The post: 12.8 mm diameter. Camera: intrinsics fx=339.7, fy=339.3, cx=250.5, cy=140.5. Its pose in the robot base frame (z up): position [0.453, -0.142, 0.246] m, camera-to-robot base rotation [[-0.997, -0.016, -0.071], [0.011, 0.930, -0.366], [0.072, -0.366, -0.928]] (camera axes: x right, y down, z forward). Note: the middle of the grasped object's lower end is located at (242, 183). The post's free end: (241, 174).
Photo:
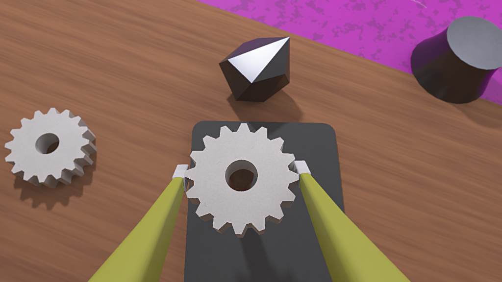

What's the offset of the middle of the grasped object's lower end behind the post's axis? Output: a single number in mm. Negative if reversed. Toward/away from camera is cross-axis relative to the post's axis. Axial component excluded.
-6
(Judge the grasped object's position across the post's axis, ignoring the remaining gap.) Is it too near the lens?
Yes
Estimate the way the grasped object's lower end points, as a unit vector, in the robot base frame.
[-0.09, 0.00, -1.00]
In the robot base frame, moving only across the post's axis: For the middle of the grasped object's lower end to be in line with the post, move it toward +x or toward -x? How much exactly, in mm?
0 mm
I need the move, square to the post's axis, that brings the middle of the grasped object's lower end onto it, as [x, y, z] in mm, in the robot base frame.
[0.3, -6.0, 0.0]
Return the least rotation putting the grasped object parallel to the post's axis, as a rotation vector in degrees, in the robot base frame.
[0, -5, 0]
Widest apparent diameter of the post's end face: 17 px
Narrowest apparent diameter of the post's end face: 16 px
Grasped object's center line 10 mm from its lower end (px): (241, 178)
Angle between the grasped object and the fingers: 41 degrees
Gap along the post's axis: 4 mm
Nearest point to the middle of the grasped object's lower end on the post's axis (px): (242, 172)
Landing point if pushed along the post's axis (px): (242, 185)
